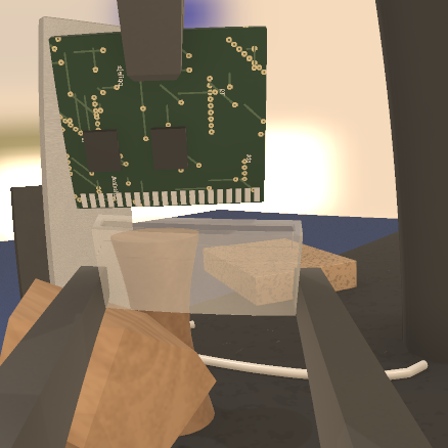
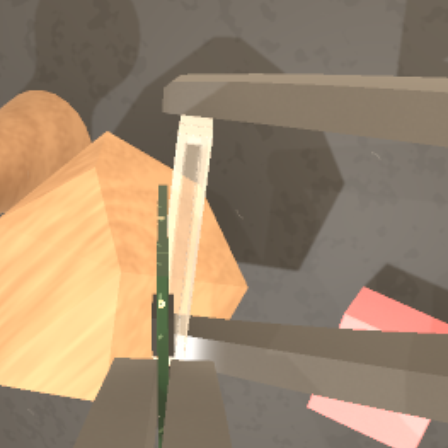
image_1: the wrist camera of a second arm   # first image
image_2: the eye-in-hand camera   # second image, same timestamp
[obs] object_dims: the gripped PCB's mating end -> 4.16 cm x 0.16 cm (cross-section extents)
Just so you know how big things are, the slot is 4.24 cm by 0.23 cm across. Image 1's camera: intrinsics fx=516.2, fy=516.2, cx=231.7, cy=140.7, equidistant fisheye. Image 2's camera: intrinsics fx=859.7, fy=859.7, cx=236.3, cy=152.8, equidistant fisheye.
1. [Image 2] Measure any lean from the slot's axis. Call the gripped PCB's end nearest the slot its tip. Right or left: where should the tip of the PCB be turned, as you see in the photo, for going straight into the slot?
right
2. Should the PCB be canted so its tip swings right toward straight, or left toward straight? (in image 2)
Right
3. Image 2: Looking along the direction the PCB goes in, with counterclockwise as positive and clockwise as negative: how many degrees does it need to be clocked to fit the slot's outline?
-6.0°
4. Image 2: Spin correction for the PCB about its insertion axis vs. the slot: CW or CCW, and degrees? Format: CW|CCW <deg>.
CW 6.0
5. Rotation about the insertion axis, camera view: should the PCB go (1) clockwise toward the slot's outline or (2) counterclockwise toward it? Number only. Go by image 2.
1
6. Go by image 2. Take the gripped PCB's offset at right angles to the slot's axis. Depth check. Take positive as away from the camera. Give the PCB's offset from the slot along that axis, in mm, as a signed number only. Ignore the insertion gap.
+6
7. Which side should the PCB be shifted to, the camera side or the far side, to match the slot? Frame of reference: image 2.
The camera side, 6 mm.
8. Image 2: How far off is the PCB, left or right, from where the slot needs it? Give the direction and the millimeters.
2 mm left
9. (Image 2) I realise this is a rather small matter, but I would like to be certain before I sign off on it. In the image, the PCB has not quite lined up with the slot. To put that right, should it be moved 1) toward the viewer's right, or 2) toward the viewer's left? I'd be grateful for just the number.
1
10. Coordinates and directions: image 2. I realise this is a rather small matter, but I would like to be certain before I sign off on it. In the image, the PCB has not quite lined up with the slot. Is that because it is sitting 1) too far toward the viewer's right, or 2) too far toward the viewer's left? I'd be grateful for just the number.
2
